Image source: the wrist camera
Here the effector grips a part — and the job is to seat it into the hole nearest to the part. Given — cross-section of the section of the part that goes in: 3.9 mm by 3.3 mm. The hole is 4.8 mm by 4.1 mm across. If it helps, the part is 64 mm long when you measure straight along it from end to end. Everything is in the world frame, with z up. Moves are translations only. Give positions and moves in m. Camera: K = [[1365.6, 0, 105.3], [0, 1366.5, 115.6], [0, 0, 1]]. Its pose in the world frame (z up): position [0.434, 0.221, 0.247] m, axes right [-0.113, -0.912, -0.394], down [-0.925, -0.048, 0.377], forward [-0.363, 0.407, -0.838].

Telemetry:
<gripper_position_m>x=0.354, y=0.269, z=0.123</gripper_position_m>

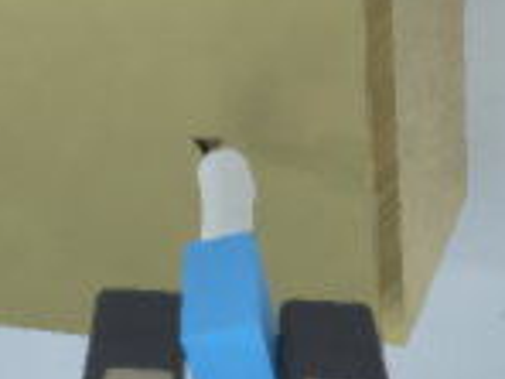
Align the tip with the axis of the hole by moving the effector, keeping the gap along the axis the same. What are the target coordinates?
x=0.353, y=0.273, z=0.123
